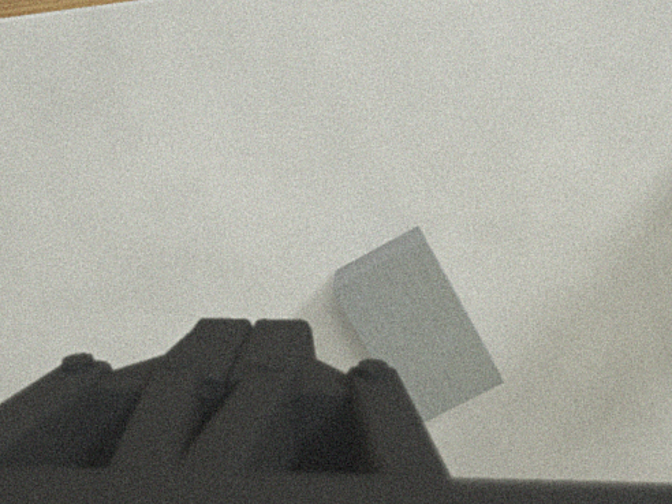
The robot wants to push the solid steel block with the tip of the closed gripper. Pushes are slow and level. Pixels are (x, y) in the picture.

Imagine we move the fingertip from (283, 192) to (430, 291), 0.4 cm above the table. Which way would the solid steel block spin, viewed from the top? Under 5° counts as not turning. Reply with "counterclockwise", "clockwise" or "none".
clockwise

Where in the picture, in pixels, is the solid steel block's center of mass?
(416, 324)

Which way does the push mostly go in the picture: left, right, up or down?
right
